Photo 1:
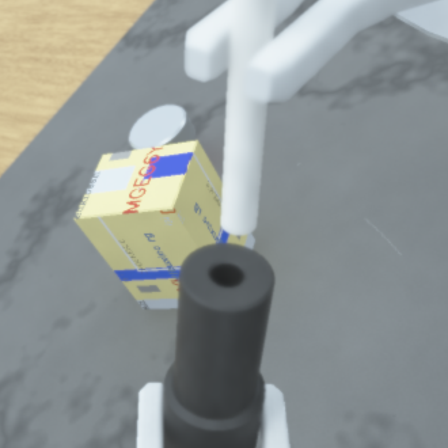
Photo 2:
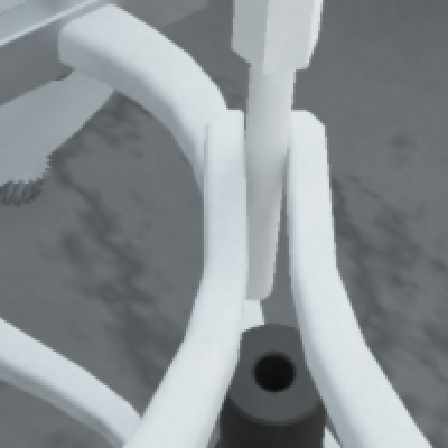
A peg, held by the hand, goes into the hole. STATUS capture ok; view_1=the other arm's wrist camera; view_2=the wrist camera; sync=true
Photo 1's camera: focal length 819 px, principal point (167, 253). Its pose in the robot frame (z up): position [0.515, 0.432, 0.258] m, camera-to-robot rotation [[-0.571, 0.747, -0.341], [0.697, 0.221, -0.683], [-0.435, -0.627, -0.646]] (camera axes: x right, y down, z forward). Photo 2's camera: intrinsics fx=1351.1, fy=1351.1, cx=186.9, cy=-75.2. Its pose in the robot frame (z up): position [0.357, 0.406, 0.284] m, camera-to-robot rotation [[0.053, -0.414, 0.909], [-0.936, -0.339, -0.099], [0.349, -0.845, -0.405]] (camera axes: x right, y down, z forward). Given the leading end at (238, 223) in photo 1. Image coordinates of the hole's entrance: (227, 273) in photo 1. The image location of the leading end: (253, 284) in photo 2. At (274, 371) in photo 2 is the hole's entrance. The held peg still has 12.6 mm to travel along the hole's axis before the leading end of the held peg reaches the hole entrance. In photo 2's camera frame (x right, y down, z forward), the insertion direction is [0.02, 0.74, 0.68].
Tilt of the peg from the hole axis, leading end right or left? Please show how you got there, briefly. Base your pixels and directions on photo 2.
Leading end at (253, 284)
30 mm back along its center line: (269, 105)
If it were straight, that would be at (257, 106)
The difference has a component of 12.3 px right
At about 10.69 px/mm, that's 12.3 / 10.69 = 1.2 mm
Its back end leans asin(1.2 / 30) = 2° that way, so its leading end points left
Answer: Left
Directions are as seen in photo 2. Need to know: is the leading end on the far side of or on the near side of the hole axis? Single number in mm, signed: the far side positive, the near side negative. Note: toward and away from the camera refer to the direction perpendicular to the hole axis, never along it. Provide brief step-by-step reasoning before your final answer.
Photo 2: leading end at (253, 284), hole at (274, 371)
Photo 1: leading end at (238, 223), hole at (227, 273)
Let g be the gap along the axis, d the offset away from photo 2's camera, and s the offset to the right in photo 2
s ≈ -2.6 mm
In photo 2 it looks 8.8 mm out along the axis: 0.49 g + 0.87 d + 0.01 s = 8.8
In photo 1 it looks 6.0 mm out along the axis: 0.7 g - 0.62 d + 0.36 s = 6.0
Solving: g = 12.6 mm, d = 3.0 mm
Answer: 3.0
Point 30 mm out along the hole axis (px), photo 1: (249, 76)
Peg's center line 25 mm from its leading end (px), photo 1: (252, 28)
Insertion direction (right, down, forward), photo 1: [-0.03, 0.72, 0.70]
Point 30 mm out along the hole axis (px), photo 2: (280, 215)
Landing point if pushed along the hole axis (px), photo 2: (252, 345)
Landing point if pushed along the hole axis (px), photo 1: (230, 296)
